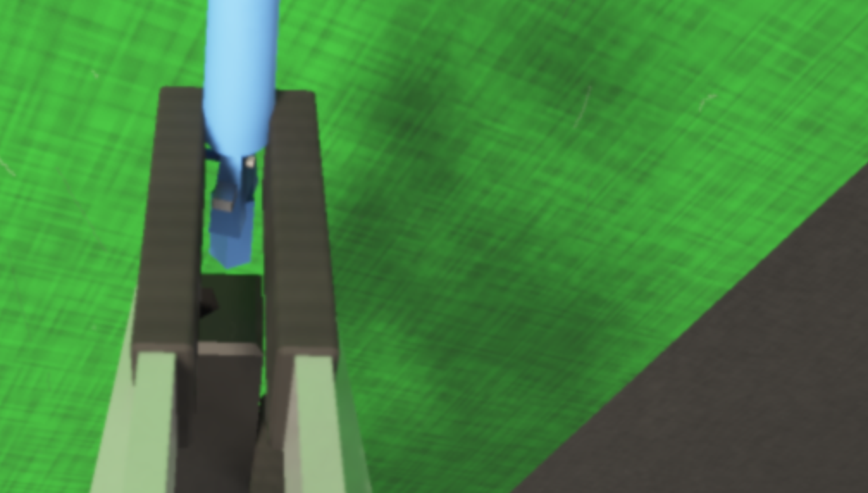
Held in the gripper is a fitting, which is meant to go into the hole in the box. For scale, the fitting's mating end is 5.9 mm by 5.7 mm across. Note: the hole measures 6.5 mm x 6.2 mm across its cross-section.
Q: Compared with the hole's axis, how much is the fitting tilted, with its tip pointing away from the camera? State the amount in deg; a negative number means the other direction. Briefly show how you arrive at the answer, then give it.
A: If it were straight, the fitting would be seen about 40° from end-on
It's seen about 40° from end-on
Its rear end leans 40 - 40 = 0°
Answer: 0
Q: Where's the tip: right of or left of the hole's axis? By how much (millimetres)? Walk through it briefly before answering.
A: Tip at [231, 253], hole at [198, 301]
Gap along the axis ≈ 11.2 mm
Pushed straight in, it lands at [229, 301]
Its miss has a component of 31.0 px right
Scale that way ≈ 6.65 px/mm
Offset = 31.0 / 6.65 = 4.7 mm
Answer: 4.7 mm right
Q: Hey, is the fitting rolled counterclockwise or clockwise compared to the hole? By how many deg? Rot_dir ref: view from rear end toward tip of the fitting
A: 14° clockwise
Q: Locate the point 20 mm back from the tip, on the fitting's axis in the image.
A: [236, 151]
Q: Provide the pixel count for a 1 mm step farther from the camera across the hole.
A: 5.4
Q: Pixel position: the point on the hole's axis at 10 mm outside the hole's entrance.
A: [198, 259]
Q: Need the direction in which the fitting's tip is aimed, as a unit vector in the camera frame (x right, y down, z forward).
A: [-0.04, 0.71, 0.70]
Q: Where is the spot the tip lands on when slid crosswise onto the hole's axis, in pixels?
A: [198, 253]
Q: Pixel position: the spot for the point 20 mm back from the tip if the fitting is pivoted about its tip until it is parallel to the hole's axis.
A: [236, 150]
